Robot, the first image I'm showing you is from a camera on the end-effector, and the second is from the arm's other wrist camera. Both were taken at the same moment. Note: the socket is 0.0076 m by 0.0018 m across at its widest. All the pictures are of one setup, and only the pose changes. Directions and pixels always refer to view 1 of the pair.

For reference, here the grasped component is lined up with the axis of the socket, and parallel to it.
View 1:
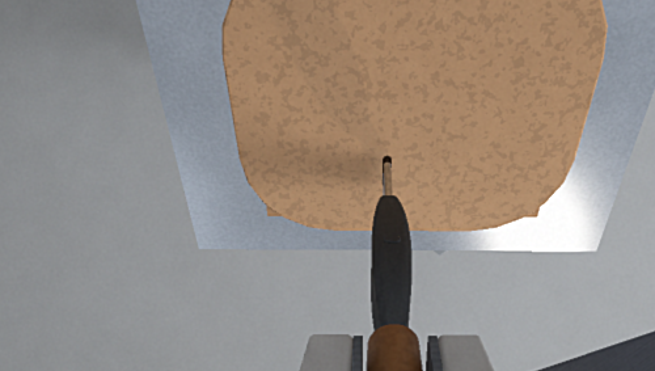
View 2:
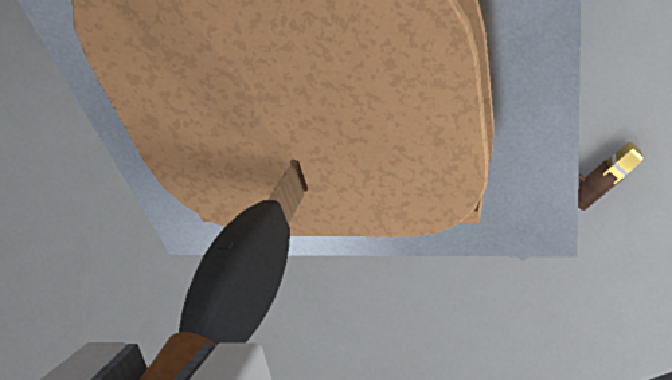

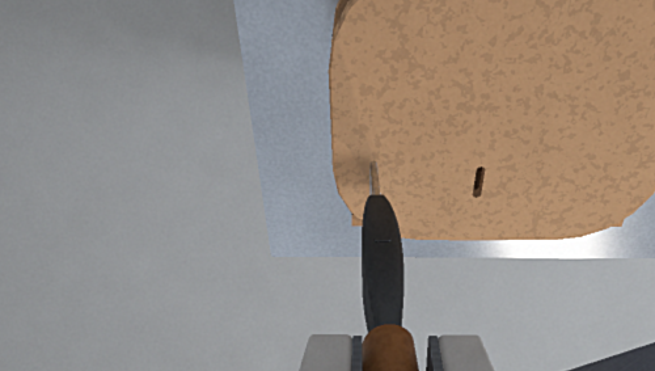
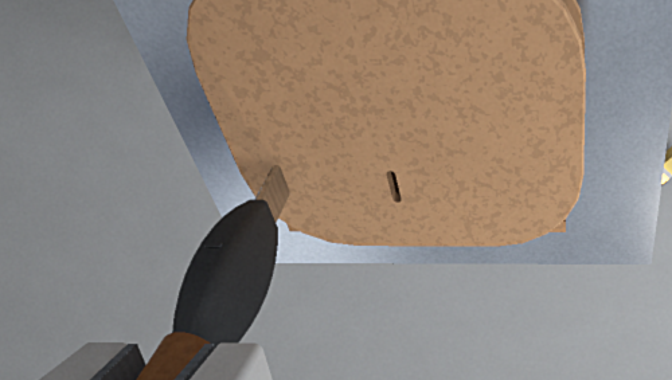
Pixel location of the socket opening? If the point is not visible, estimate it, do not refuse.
[478, 182]

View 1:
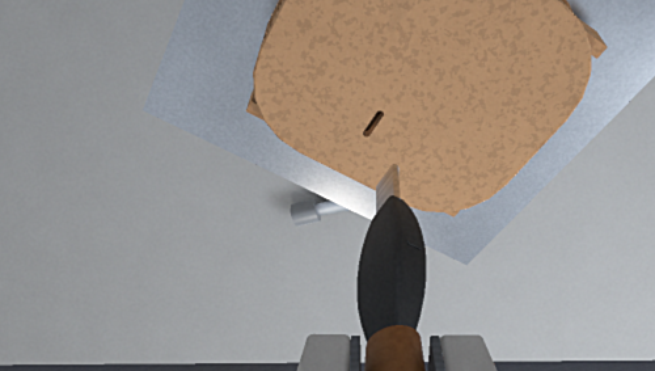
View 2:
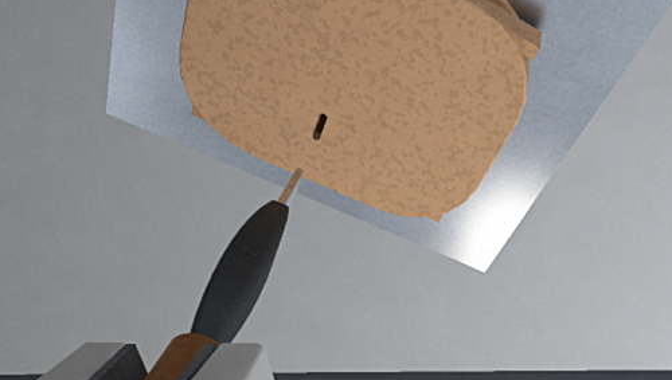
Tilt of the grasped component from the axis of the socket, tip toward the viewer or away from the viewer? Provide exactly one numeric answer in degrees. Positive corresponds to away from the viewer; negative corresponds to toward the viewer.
0
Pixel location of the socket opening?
[373, 124]

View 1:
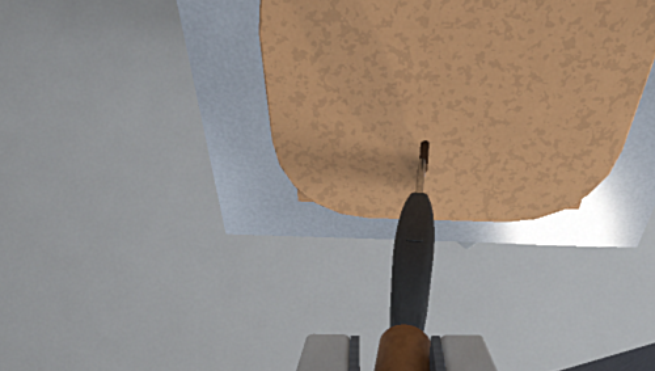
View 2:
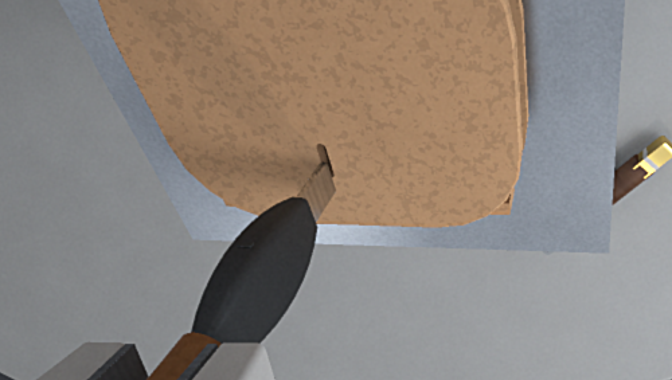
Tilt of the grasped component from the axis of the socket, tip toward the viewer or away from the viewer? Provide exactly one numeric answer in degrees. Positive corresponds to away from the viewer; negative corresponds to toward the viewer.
-1
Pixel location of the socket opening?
[423, 157]
